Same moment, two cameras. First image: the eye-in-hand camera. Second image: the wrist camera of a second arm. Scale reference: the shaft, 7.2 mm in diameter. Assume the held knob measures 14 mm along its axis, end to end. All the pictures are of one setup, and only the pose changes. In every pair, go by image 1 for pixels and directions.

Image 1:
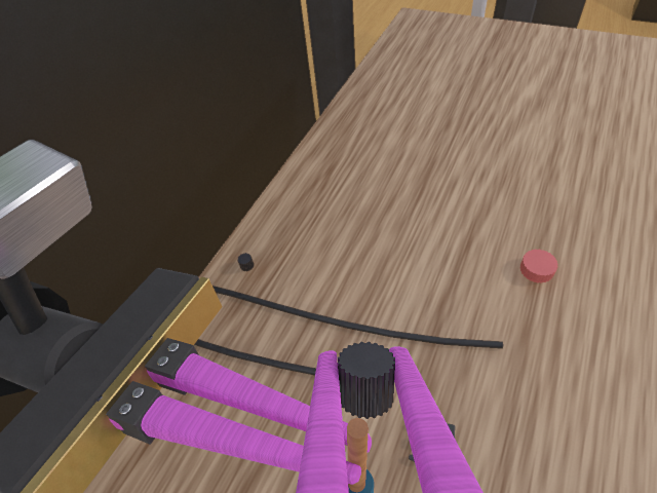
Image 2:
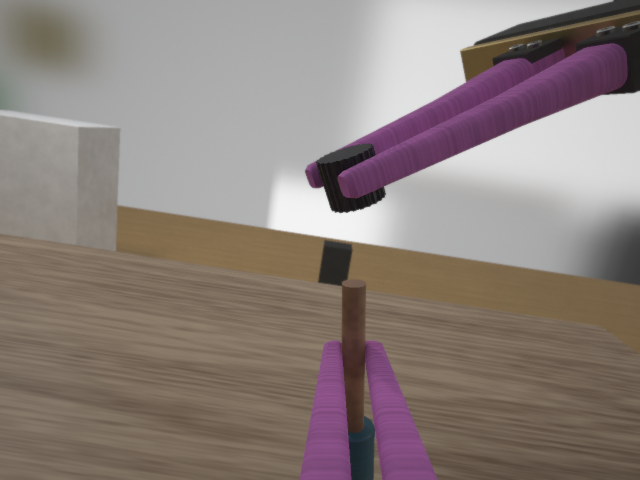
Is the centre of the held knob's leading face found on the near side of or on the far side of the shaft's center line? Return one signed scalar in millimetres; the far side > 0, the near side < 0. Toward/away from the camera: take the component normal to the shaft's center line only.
-2.0

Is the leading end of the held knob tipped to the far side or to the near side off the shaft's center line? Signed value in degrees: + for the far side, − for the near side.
-18

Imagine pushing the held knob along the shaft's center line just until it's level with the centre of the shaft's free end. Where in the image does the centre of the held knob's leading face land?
x=364, y=434

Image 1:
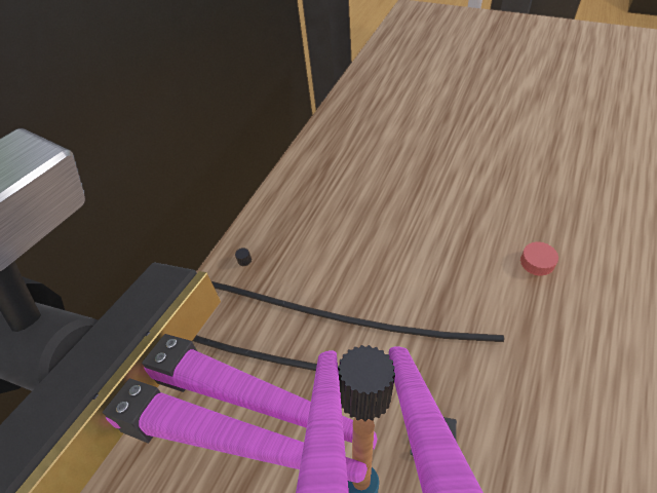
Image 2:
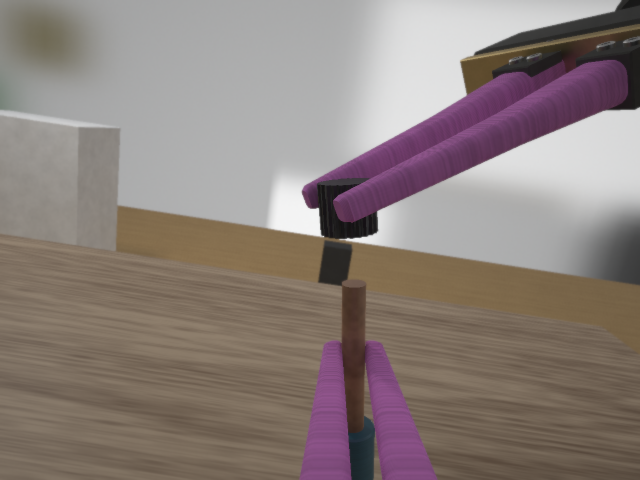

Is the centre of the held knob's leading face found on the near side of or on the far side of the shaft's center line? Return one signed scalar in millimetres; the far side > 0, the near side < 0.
+1.7

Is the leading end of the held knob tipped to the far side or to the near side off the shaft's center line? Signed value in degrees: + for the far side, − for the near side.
-3

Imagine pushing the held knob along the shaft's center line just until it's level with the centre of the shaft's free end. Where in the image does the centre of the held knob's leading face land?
x=363, y=420

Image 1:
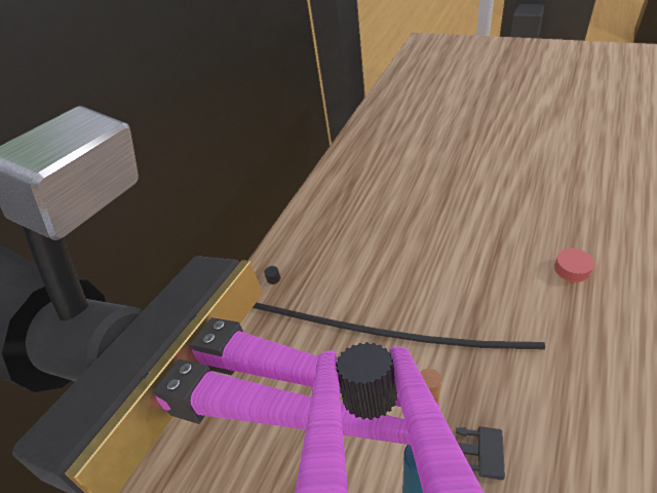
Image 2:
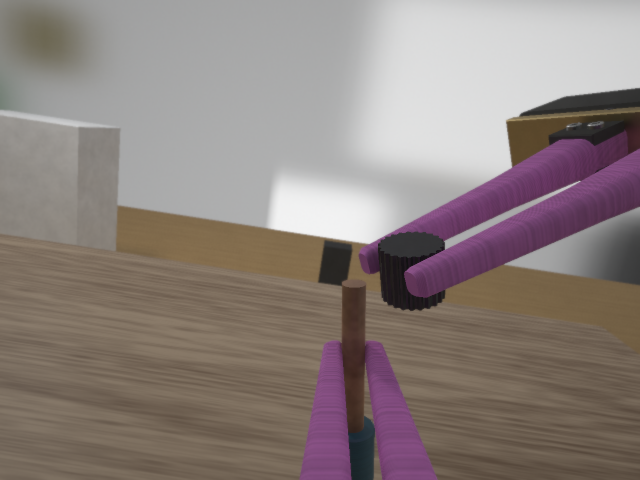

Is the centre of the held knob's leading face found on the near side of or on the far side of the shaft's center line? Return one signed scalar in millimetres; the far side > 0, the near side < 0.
-10.1

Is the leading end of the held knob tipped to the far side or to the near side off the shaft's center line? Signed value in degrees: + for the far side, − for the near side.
-8

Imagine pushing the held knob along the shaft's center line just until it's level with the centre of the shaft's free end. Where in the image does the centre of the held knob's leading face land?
x=370, y=401

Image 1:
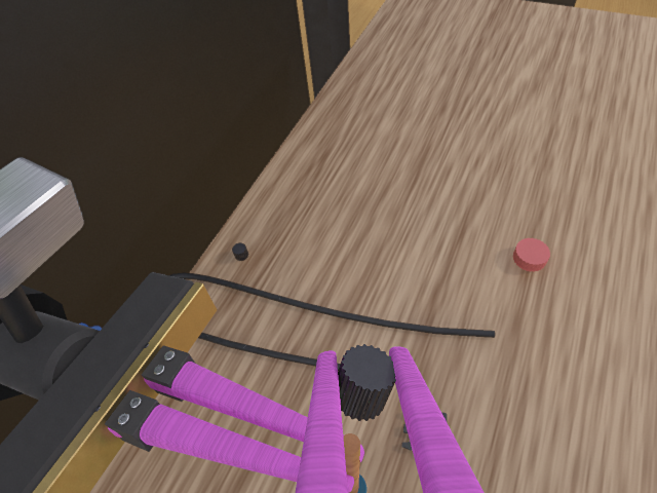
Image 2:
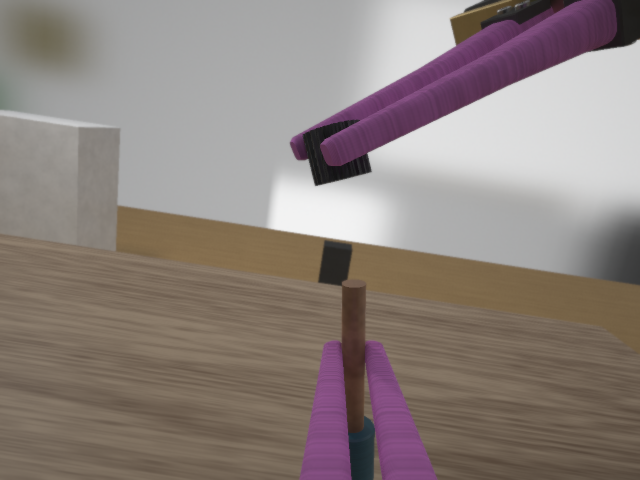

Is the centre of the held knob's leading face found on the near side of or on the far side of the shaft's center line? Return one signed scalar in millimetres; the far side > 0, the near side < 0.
+2.6

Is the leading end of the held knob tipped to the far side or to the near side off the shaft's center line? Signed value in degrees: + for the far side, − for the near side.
-10

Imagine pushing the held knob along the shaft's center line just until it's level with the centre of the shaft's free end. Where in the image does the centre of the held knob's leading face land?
x=357, y=436
